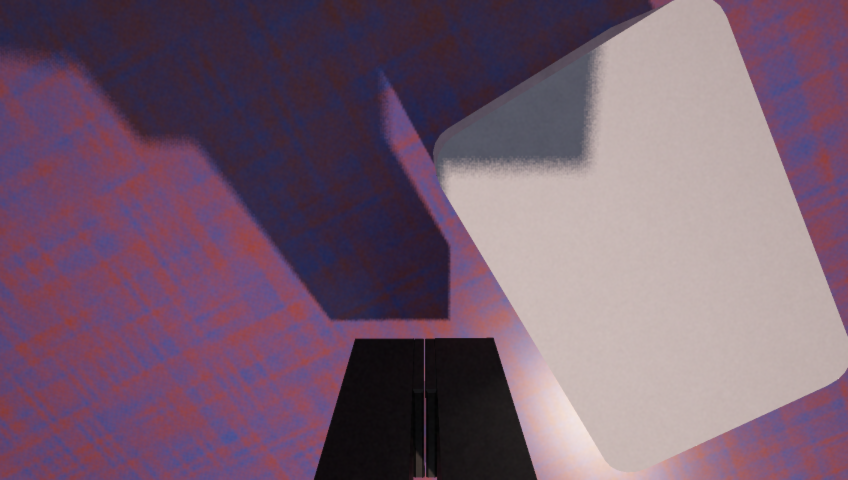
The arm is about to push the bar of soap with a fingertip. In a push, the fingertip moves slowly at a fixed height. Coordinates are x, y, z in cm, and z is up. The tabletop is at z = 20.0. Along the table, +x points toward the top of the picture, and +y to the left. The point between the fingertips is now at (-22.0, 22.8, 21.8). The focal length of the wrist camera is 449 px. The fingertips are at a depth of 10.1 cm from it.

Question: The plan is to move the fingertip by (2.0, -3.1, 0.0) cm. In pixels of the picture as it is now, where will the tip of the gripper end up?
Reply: (572, 293)

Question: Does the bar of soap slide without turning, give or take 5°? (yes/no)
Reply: yes
